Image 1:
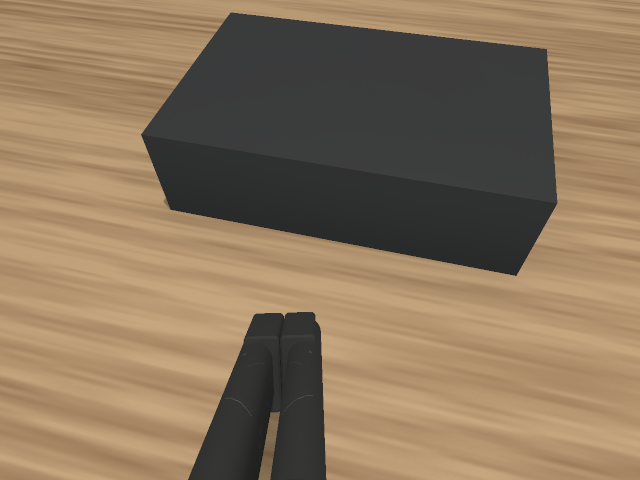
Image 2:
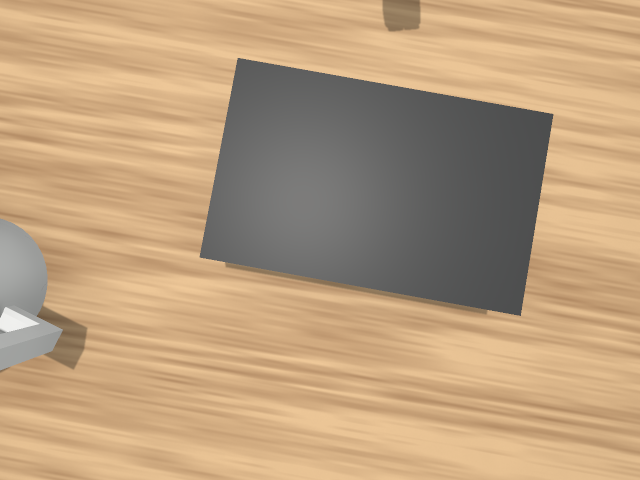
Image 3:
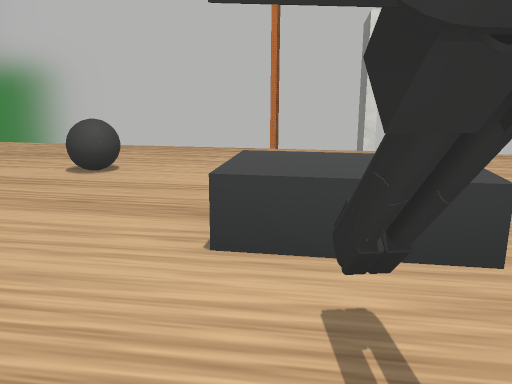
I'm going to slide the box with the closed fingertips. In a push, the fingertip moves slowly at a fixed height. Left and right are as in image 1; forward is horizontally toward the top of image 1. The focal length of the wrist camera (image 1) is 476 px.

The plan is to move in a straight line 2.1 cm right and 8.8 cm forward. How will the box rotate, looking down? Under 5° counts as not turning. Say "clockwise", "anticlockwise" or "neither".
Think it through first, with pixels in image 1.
The push goes from (285, 345) to (346, 142).
In image 1, it goes mostly up.
The center of mass is at (357, 129). Projected to the push's height, it's at (358, 114).
The push's line passes through the center of mass.
Pushing up, through the center of mass, slides it with almost no turn.
Answer: neither

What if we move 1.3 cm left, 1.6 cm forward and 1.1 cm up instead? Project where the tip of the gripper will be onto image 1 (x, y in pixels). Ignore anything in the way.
(242, 281)

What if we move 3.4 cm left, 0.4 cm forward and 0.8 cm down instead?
(178, 346)

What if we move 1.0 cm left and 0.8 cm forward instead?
(252, 322)

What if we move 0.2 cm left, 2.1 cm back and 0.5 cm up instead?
(271, 412)
